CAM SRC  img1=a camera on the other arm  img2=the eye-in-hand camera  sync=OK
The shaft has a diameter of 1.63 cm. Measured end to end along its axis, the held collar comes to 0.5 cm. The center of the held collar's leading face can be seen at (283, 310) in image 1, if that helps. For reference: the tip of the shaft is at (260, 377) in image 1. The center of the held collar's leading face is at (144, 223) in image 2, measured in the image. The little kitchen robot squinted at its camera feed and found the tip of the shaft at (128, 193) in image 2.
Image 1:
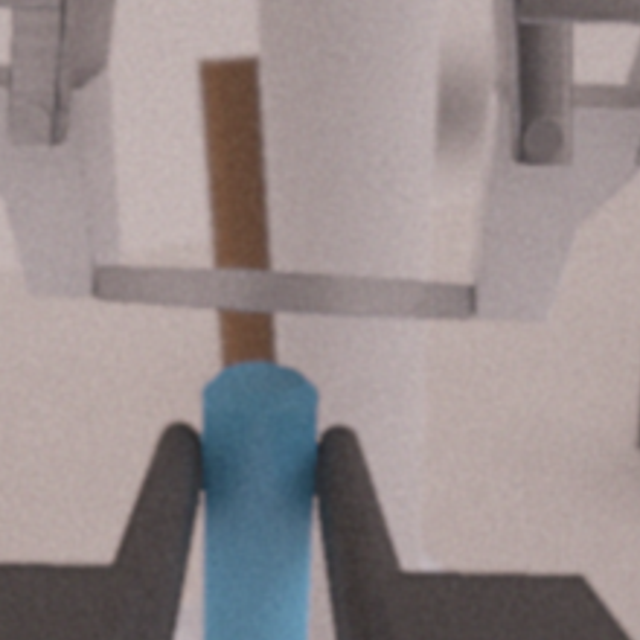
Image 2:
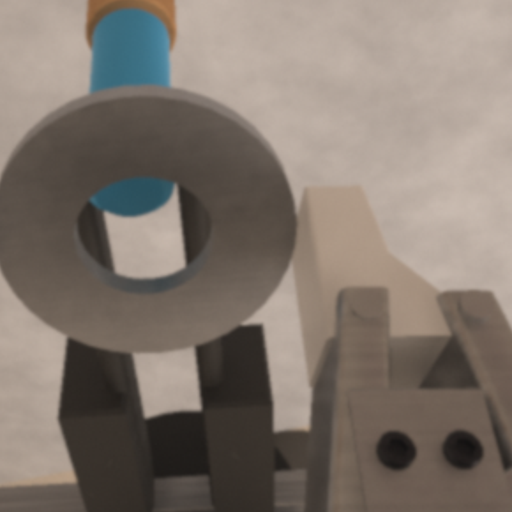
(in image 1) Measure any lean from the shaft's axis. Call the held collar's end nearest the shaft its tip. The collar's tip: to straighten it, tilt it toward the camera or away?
Away, by 16°.

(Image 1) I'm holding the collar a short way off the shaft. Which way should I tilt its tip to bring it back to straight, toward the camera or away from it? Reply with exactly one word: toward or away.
away

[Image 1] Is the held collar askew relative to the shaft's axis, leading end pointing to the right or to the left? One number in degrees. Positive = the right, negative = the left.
-2

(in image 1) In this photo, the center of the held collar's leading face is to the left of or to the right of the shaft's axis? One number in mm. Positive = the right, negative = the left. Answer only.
3

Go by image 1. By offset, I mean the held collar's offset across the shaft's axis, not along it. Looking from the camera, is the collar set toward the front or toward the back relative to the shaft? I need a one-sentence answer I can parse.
It is set toward the back.

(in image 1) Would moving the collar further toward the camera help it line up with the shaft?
Yes
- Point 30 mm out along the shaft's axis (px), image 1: (265, 150)
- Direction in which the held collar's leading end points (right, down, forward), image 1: [-0.05, 0.99, 0.16]
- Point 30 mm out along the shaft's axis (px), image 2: (127, 335)
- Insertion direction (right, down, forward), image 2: [-0.01, -0.76, 0.64]
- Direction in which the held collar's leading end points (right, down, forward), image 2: [-0.02, -0.56, 0.83]
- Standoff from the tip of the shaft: 9 mm
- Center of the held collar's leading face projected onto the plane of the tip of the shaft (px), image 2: (144, 185)
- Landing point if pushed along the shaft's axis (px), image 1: (282, 373)

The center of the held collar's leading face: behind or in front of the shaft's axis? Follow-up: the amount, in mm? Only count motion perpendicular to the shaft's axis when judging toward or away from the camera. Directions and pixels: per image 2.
In front, 2 mm

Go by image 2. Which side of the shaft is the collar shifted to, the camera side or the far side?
The camera side, 2 mm.
